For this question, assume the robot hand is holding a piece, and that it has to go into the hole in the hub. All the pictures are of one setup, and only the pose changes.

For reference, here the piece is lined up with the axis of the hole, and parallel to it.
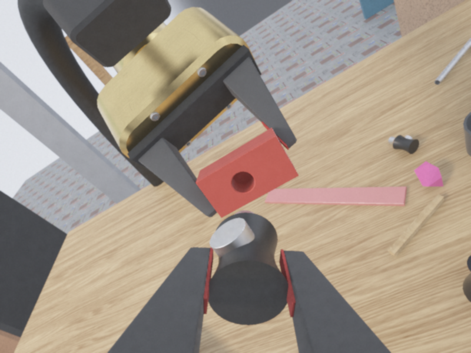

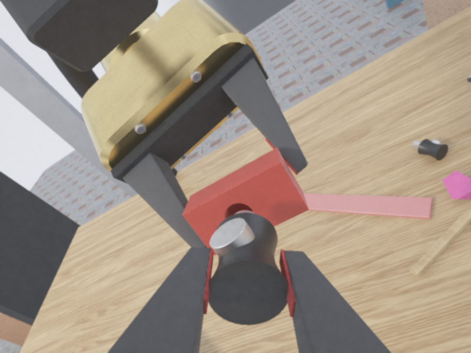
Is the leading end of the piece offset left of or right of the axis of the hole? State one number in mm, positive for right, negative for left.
2.0

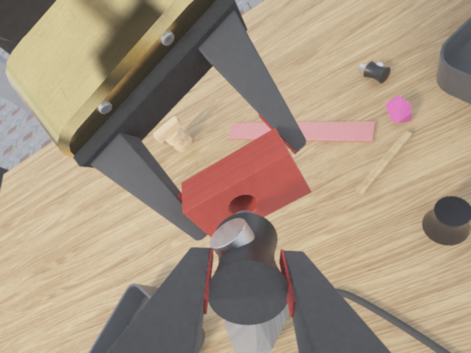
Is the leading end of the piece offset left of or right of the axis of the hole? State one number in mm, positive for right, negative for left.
-1.1

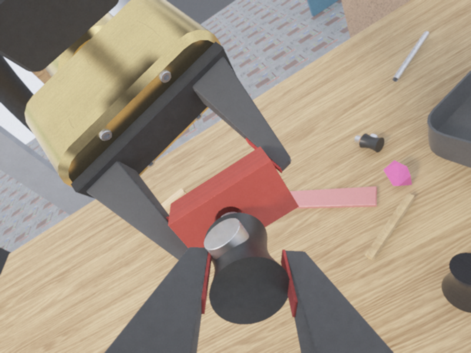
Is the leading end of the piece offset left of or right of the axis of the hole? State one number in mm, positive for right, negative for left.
0.1

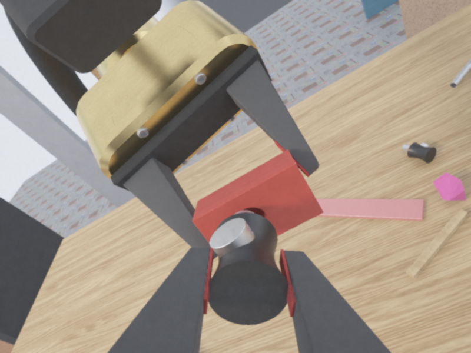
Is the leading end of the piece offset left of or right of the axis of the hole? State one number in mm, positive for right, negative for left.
-2.6

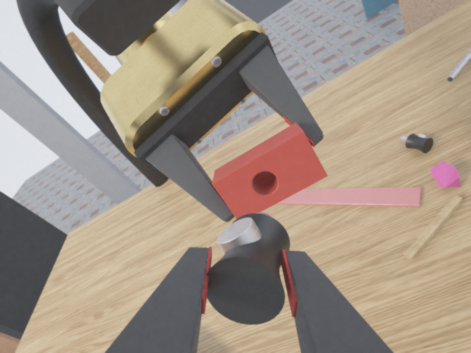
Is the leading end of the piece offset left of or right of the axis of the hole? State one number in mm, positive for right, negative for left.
-3.6
